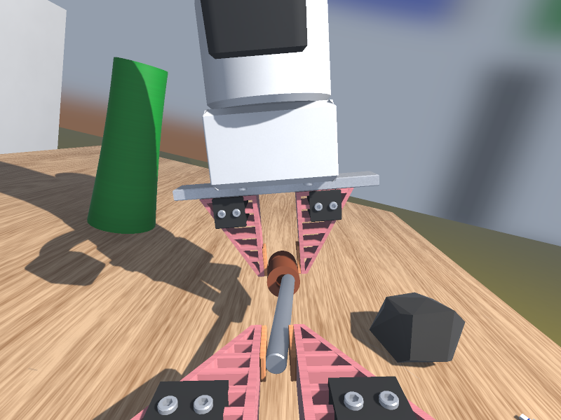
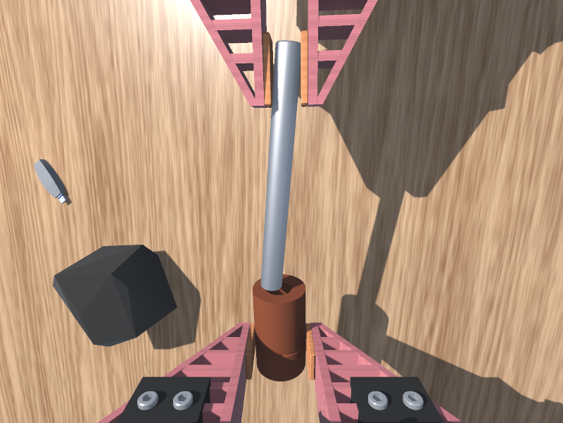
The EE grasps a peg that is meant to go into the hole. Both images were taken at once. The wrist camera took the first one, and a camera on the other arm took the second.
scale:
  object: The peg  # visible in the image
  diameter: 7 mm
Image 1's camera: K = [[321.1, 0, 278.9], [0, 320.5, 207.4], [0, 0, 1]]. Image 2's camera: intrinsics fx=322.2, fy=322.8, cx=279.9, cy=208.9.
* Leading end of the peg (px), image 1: (288, 280)
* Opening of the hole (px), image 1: (283, 282)
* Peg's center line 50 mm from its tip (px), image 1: (281, 327)
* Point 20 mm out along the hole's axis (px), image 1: (284, 297)
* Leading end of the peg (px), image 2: (271, 285)
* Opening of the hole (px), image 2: (279, 287)
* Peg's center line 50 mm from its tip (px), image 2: (282, 130)
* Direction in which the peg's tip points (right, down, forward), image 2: [-0.07, 0.95, 0.32]
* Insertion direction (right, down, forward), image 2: [0.02, 0.95, 0.32]
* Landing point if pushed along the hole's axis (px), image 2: (271, 290)
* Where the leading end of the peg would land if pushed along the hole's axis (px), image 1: (288, 279)
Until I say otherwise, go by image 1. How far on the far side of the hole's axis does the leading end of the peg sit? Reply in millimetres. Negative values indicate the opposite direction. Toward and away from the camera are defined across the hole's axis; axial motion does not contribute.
-2
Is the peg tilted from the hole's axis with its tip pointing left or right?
Right
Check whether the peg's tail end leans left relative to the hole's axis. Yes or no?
Yes
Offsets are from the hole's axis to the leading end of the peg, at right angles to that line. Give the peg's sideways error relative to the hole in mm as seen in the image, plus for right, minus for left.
+3 mm
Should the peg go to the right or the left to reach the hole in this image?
The left
